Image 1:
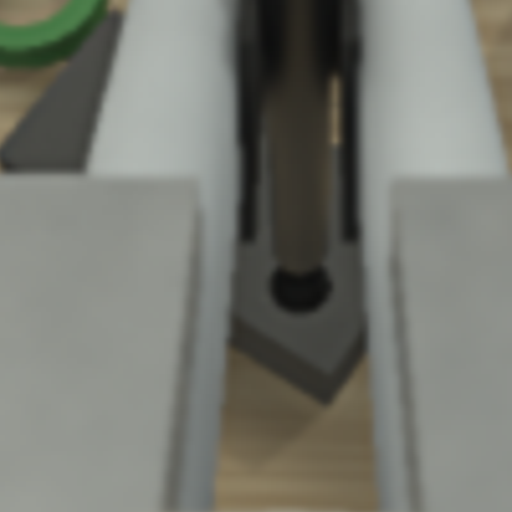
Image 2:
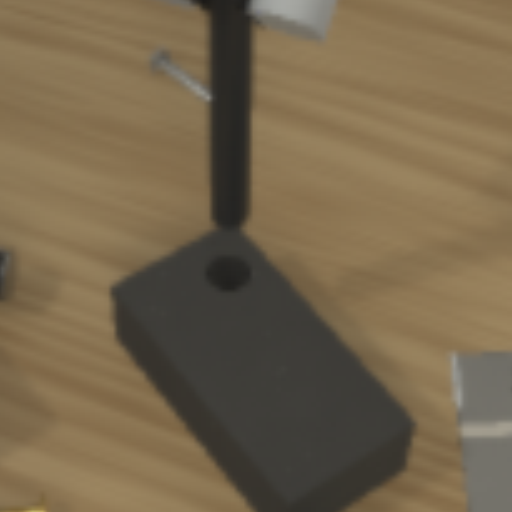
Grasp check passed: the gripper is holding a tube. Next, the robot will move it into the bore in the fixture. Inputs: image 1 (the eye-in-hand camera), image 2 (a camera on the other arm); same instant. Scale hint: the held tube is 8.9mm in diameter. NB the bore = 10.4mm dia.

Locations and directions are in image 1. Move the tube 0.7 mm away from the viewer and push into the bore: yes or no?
Yes. It's already straight, so go ahead.
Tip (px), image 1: (300, 245)
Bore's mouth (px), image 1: (300, 285)
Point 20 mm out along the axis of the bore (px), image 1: (299, 244)
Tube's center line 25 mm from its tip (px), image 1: (300, 184)
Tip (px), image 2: (229, 214)
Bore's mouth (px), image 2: (228, 273)
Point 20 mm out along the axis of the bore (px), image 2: (228, 219)
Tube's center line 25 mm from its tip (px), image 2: (230, 138)
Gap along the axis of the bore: 21.1 mm
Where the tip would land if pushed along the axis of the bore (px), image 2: (229, 270)
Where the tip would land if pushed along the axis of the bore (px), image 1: (300, 289)
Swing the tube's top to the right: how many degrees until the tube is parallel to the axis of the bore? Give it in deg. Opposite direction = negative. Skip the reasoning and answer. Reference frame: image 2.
0
